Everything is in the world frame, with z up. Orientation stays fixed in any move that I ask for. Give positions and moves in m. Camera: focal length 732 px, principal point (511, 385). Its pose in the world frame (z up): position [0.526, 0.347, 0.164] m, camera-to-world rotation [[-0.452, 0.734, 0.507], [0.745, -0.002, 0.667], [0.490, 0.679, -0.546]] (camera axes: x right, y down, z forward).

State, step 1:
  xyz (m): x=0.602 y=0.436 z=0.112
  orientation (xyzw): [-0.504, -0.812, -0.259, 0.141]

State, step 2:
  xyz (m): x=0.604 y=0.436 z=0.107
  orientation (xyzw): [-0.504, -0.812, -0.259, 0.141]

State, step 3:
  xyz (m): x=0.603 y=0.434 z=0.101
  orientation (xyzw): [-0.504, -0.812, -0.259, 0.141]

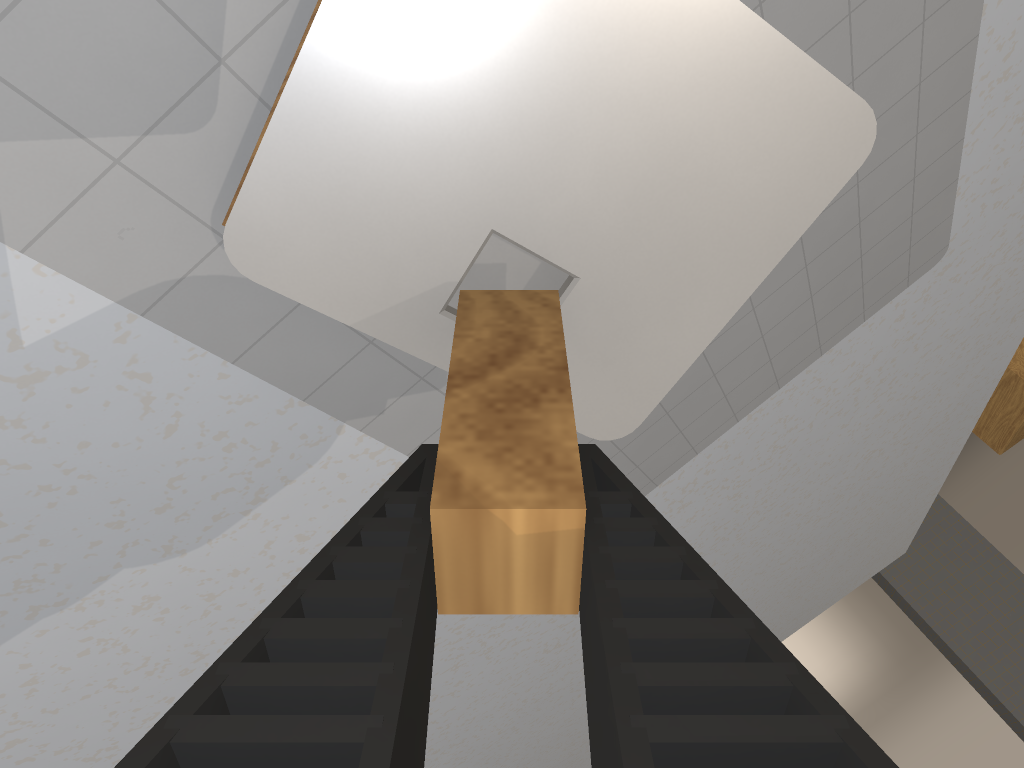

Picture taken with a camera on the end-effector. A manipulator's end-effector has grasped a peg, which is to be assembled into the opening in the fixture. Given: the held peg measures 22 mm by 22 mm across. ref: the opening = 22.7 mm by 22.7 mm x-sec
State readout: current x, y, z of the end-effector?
x=0.603 y=0.434 z=0.101
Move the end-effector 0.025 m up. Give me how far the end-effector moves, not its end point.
x=0.000 y=0.000 z=0.025
